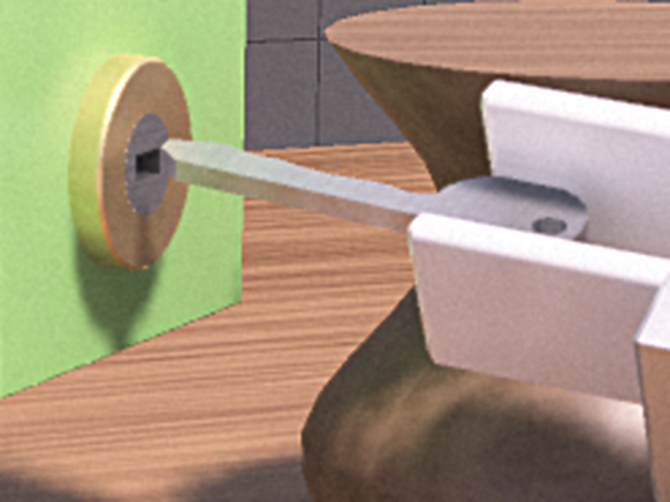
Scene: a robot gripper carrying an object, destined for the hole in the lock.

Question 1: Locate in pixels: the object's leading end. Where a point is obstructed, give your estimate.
(165, 154)

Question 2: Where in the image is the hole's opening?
(147, 164)

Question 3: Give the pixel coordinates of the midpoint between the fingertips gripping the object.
(458, 221)

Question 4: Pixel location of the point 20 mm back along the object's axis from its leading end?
(319, 189)

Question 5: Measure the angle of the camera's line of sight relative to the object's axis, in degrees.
65.0

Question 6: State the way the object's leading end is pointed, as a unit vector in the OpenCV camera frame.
[-0.89, -0.26, 0.37]

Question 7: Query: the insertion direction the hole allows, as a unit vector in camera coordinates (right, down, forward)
[-0.90, -0.15, 0.41]

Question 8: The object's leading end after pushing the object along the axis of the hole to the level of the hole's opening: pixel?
(139, 151)

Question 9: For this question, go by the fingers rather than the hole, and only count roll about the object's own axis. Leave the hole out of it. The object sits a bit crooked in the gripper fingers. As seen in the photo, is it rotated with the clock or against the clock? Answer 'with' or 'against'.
with

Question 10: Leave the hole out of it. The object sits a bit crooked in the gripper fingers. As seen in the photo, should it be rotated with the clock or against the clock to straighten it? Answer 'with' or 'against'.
against

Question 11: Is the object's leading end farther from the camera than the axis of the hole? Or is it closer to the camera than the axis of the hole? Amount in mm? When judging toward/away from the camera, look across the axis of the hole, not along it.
2.5 mm closer

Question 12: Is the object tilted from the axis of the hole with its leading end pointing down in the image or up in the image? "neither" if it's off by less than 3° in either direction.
up

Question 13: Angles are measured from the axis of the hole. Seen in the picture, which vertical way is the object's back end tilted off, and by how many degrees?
Down, 6.7°

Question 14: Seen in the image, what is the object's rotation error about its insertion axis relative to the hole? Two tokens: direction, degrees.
anticlockwise 17.3

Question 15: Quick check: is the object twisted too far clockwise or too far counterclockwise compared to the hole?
counterclockwise

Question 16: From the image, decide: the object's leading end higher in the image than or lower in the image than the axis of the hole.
higher

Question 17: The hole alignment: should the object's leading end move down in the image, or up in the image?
down
